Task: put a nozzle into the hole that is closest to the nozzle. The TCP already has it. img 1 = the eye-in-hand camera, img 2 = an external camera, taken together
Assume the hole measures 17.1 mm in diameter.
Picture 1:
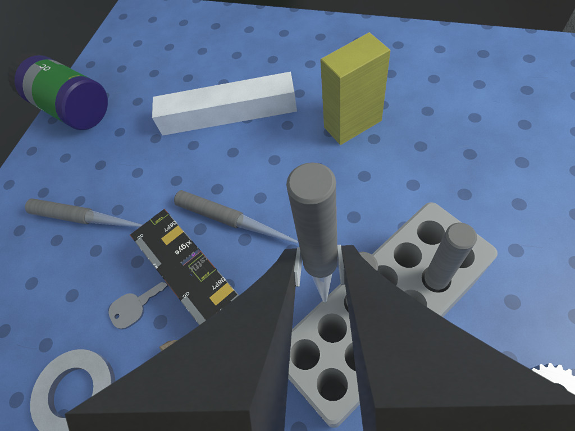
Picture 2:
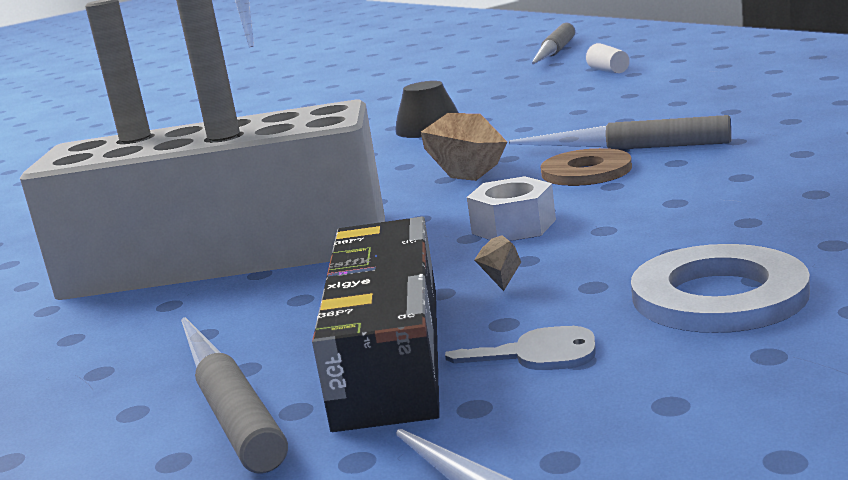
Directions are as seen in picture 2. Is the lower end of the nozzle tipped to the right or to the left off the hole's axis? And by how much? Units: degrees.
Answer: 0 degrees

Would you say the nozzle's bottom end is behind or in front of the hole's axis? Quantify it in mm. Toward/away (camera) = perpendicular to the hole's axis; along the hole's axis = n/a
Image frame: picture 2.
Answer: 5.7 mm in front
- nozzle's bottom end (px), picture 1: (324, 300)
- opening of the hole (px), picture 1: (332, 327)
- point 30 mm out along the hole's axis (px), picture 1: (331, 314)
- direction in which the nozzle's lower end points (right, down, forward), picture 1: [0.12, 0.47, 0.88]
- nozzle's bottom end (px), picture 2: (251, 46)
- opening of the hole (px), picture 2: (274, 129)
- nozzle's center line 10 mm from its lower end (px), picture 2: (246, 22)
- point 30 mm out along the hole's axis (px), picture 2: (260, 59)
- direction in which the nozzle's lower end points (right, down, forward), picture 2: [0.15, 0.93, 0.34]
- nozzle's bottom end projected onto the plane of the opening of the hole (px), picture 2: (269, 133)
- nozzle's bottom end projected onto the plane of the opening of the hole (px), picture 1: (326, 318)

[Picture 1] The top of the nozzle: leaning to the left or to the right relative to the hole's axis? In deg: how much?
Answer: 0 degrees
